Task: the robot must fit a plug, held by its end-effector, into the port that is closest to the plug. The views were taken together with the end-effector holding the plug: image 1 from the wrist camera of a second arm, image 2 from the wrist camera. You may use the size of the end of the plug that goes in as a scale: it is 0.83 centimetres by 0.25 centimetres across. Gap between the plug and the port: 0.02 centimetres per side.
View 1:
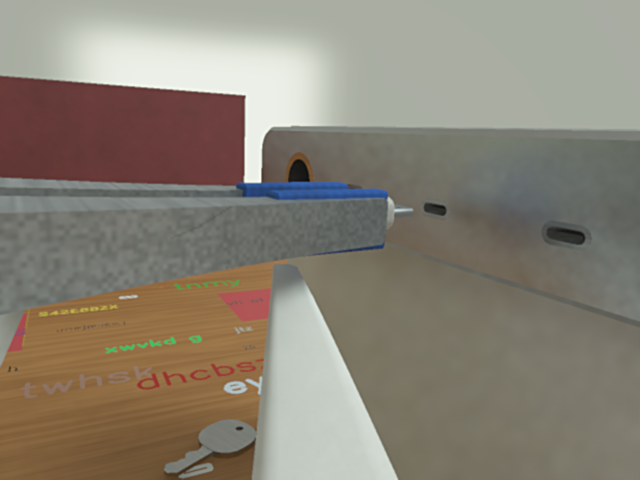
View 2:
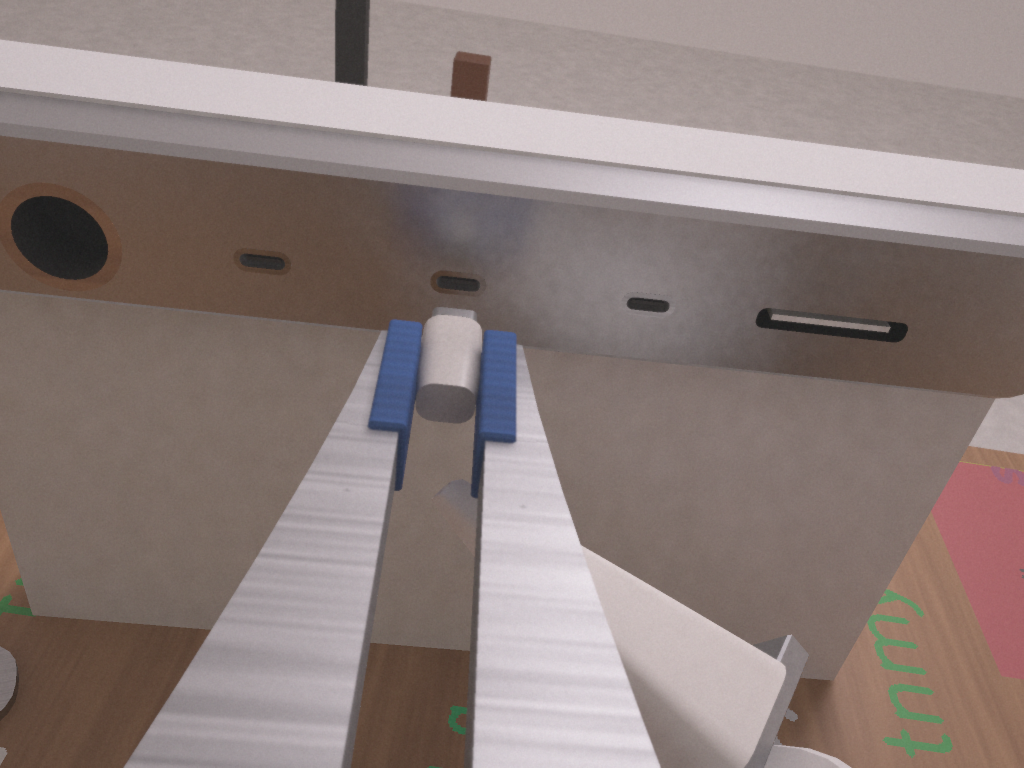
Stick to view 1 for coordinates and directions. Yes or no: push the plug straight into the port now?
Yes. It's lined up and straight, so push it straight in.
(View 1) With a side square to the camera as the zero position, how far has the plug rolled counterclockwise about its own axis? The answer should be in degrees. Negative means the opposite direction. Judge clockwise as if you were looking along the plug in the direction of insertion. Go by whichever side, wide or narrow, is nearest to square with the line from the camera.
-10
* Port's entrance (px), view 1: (434, 209)
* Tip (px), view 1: (403, 210)
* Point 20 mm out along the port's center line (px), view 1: (375, 212)
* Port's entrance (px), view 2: (458, 283)
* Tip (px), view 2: (454, 313)
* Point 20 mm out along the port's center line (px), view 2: (452, 340)
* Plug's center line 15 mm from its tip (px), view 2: (450, 359)
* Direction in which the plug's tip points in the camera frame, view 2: [0.00, -0.60, 0.80]
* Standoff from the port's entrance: 11.0 mm
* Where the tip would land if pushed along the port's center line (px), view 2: (458, 283)
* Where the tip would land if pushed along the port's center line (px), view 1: (434, 209)
